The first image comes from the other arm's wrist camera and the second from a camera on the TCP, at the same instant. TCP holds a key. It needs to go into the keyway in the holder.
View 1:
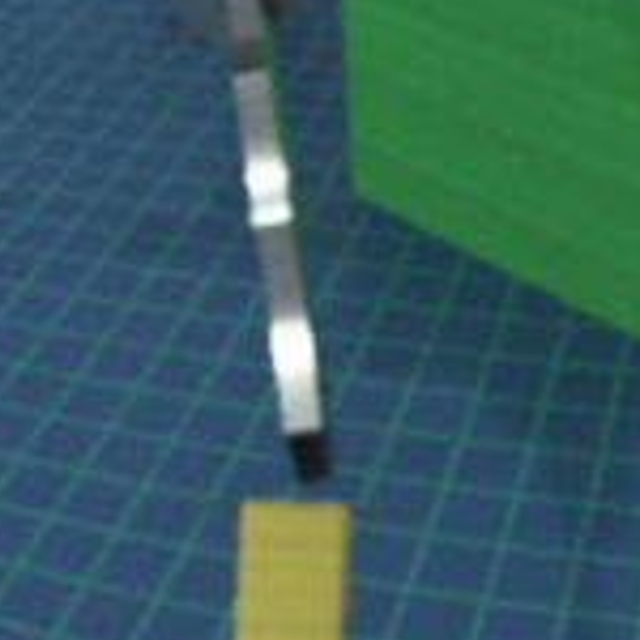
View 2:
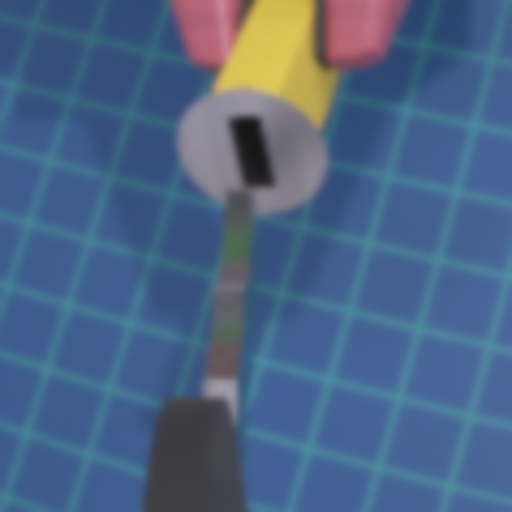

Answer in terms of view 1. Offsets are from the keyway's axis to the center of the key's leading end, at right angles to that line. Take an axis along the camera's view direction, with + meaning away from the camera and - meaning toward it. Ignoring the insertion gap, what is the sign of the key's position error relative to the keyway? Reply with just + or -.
+
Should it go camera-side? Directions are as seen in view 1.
Yes.
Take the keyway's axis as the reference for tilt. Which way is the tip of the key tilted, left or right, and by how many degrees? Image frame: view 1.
Right, 11.1 degrees
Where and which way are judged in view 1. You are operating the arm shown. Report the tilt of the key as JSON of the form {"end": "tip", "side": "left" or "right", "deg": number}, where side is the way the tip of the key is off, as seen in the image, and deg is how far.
{"end": "tip", "side": "right", "deg": 11.1}
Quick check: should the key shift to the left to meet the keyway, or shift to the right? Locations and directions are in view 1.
It should shift to the left.
